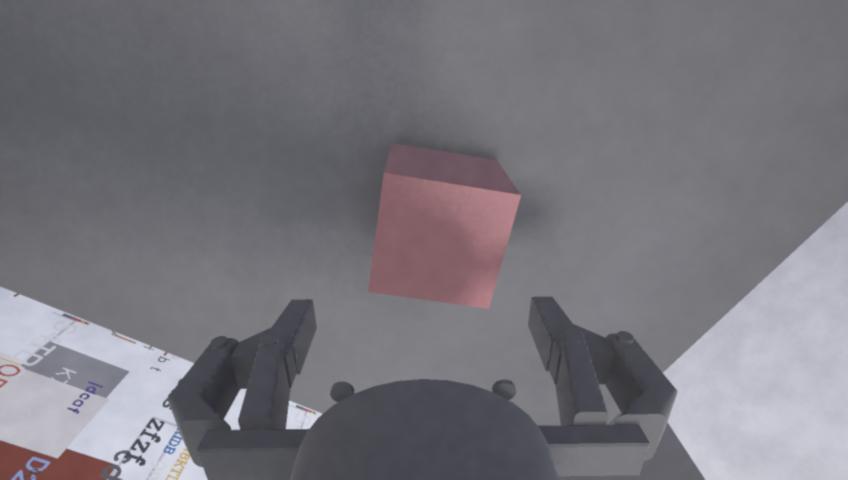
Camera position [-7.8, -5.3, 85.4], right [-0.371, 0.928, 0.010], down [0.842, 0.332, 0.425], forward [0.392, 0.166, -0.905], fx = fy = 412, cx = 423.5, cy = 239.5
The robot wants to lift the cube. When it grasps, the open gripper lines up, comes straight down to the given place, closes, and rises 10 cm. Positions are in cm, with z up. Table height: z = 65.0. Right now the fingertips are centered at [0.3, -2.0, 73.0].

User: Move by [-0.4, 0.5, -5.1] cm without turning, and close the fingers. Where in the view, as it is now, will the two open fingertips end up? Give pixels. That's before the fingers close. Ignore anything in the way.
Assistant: [352, 247] and [516, 245]

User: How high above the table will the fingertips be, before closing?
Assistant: 2.9 cm

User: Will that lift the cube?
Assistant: Yes.
